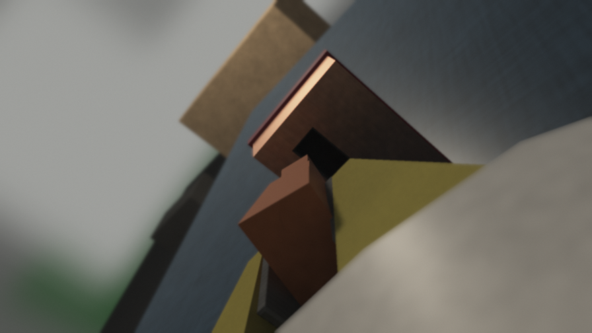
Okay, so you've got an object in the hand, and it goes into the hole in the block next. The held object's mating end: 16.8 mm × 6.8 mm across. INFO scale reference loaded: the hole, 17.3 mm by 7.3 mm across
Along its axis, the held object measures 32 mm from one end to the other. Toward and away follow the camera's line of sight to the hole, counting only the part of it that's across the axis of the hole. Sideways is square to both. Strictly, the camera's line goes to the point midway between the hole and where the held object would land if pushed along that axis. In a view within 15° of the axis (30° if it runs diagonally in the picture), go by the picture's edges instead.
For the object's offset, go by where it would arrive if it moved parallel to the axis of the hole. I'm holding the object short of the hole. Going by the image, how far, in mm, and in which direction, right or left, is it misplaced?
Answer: 6.0 mm, left
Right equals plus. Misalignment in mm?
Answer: -6.0 mm
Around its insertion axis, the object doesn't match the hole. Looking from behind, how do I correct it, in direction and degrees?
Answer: Counter-clockwise by 17°
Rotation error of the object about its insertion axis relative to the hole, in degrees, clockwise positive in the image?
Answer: +17
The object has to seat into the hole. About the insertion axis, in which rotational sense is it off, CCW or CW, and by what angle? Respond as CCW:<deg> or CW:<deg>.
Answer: CW:17
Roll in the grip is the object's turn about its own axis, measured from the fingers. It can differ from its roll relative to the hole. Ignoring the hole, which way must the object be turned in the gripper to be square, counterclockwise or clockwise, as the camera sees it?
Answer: It must be turned counterclockwise in the gripper.
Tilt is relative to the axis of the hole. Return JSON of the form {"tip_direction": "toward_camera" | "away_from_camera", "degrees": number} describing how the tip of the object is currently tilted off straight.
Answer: {"tip_direction": "toward_camera", "degrees": 2}
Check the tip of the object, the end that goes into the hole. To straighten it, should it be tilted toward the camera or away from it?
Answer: Away from it
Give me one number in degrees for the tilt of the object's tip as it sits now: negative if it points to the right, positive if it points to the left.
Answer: -6°
